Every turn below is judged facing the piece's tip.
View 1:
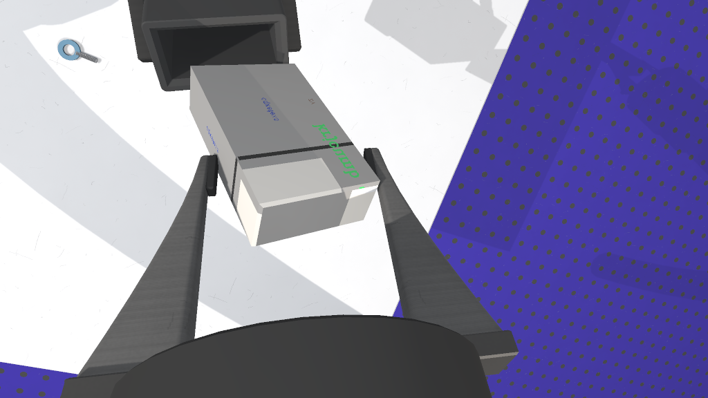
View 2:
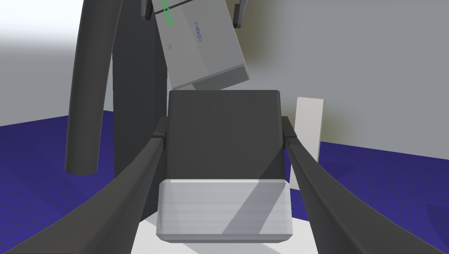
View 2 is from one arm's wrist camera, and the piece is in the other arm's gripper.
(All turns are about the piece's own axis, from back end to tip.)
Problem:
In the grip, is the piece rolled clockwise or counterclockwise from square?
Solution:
Counterclockwise
